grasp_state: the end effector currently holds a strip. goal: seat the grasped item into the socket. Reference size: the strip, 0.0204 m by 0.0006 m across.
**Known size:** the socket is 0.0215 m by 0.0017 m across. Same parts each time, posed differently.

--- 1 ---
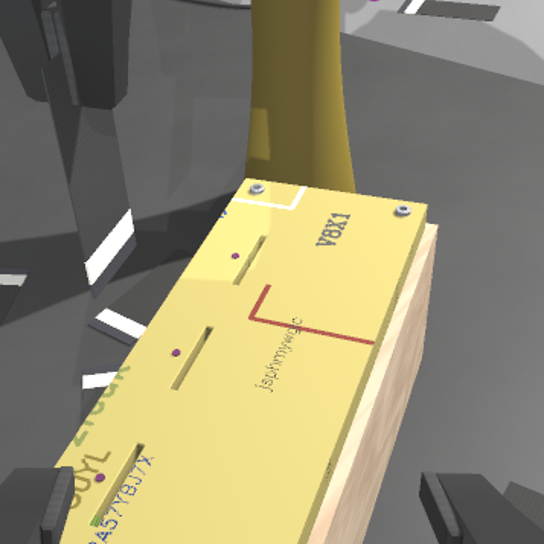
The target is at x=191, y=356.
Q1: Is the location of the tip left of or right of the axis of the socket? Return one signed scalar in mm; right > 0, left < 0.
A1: -13.8

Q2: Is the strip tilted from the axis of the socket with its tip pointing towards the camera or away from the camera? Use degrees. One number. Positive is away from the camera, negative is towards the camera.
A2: -0.5

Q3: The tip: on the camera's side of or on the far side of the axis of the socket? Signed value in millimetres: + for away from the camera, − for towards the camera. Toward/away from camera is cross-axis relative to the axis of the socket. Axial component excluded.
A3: 9.9

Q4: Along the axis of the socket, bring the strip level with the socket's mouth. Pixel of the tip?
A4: x=129, y=338

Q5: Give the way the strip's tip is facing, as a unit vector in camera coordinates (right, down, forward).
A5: [0.09, 0.73, 0.68]

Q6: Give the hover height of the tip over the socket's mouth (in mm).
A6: 20.7

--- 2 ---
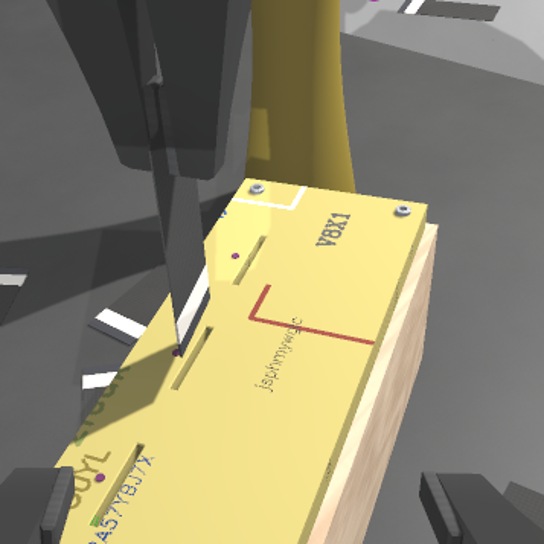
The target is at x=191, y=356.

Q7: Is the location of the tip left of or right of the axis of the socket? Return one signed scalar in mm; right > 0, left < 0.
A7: 1.8

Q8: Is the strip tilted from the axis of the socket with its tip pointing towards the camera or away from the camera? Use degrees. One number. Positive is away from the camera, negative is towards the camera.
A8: 0.0

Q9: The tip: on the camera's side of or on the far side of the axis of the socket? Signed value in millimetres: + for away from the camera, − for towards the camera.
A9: 0.1

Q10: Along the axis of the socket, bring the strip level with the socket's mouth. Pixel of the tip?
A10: x=199, y=355

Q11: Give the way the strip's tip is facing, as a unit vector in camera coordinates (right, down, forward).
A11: [0.09, 0.73, 0.68]

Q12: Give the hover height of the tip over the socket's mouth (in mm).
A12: 9.1

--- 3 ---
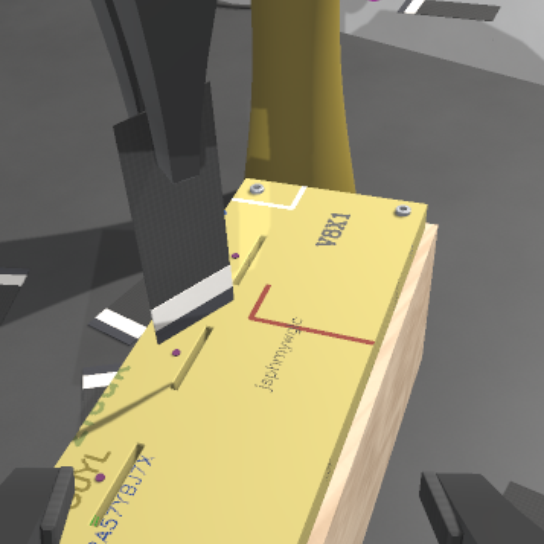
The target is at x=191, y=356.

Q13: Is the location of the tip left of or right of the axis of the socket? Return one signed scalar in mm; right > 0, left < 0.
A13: 2.1

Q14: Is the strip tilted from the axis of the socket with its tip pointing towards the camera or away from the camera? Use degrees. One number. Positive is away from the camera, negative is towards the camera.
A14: 2.0

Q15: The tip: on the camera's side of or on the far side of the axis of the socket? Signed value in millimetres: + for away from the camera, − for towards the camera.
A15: -5.2

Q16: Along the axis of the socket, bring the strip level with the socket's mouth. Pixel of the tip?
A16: x=203, y=371

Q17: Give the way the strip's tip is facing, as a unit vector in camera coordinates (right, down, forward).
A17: [0.11, 0.70, 0.71]

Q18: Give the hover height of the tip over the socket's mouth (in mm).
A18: 15.4

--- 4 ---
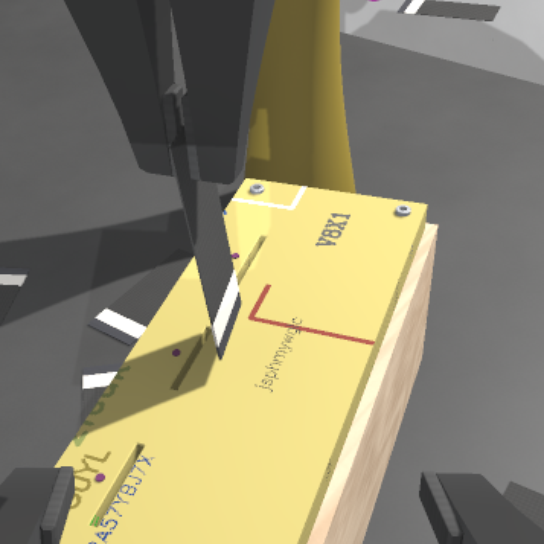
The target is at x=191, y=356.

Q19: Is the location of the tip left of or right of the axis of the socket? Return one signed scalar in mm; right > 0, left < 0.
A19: 9.6

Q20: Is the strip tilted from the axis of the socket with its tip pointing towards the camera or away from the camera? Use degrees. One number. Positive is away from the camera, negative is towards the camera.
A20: -3.8

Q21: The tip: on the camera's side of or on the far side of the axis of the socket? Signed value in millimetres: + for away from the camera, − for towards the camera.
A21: 2.1

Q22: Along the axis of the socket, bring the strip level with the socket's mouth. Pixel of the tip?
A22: x=232, y=345

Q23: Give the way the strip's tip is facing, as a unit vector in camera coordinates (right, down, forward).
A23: [0.19, 0.75, 0.63]

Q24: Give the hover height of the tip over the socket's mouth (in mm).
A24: 4.8

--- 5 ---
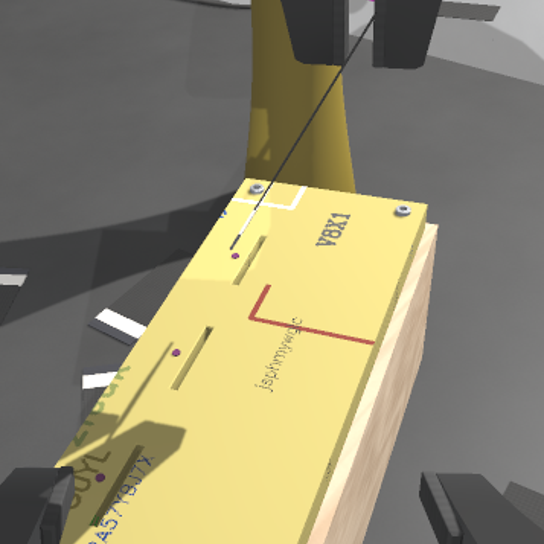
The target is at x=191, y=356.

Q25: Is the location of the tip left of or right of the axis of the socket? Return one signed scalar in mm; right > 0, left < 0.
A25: 13.7

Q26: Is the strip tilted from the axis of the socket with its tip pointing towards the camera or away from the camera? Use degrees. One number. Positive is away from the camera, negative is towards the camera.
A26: -7.4

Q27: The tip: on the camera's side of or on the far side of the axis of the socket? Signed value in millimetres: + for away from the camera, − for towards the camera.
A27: 7.0

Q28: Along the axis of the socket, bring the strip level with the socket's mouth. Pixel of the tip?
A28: x=247, y=330

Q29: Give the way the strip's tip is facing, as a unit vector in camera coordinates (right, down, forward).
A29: [-0.47, 0.73, 0.50]

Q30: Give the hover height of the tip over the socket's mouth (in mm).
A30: 28.2

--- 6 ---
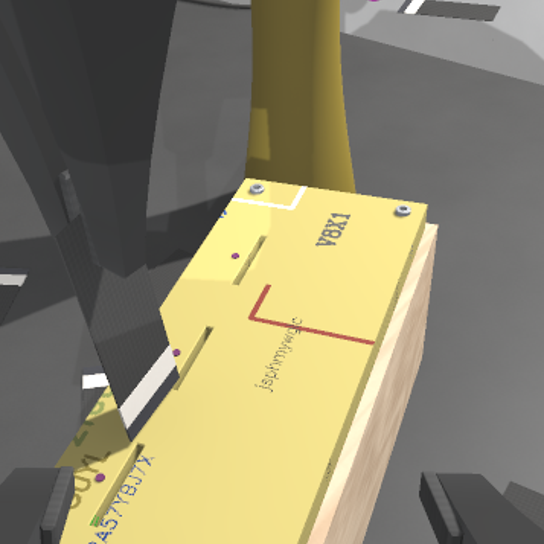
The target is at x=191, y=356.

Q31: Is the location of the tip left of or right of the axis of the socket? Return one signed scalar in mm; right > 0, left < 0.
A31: -9.9

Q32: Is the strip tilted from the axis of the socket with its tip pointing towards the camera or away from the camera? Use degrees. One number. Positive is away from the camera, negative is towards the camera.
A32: -3.0

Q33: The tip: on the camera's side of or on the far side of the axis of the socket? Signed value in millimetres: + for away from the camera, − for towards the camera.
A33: -15.5

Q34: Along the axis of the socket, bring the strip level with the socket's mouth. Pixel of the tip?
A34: x=156, y=412

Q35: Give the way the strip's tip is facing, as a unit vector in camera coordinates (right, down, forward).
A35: [0.19, 0.74, 0.64]

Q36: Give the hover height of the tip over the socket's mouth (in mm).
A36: 1.3

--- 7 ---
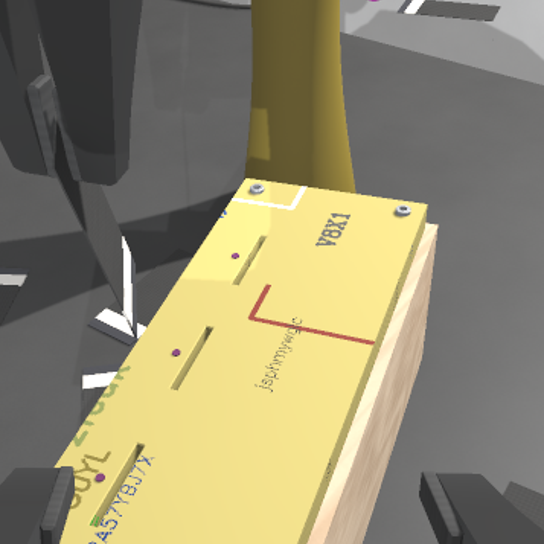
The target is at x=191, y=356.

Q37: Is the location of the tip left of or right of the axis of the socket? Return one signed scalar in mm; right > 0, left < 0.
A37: -10.6

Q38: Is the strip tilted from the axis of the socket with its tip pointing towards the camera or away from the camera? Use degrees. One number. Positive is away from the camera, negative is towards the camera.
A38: 13.1

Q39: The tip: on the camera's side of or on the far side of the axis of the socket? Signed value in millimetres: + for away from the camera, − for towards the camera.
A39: 4.5

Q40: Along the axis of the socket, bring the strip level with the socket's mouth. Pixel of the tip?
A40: x=144, y=351

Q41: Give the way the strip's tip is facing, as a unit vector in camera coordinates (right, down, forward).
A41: [0.20, 0.53, 0.83]

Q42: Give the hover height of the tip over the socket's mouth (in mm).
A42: 16.0
